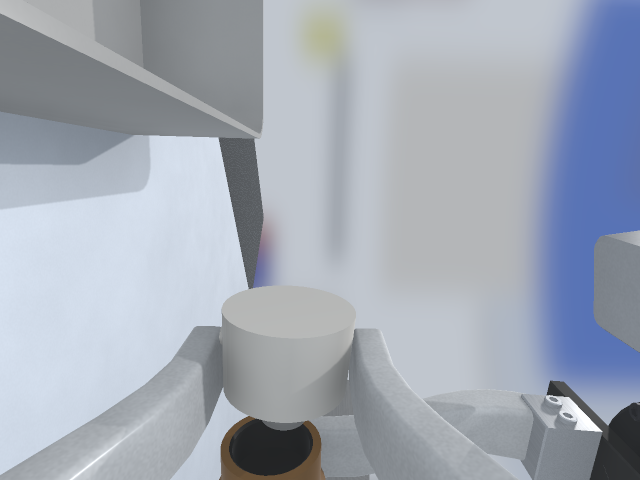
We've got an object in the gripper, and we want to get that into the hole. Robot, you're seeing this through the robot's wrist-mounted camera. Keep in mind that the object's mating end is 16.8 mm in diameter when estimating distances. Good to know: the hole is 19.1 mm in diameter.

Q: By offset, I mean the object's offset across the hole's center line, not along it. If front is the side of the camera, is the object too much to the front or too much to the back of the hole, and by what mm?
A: Too much to the back, 6 mm.
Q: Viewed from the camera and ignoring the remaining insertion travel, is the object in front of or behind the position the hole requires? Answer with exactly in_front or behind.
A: behind
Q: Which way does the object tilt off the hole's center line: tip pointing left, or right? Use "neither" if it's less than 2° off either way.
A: left
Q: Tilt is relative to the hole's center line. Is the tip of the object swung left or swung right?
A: It's swung left.
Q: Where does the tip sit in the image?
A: (283, 414)
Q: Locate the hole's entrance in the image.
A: (271, 442)
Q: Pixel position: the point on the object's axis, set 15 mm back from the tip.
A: (286, 363)
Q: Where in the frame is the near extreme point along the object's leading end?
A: (283, 430)
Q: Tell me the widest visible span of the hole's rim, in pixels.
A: 78 px
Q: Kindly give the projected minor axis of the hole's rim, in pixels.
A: 55 px
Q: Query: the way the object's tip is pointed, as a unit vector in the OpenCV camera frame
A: [-0.07, 0.97, 0.23]
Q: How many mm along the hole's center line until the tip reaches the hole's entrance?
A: 3 mm
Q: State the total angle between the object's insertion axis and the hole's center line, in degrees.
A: 3°
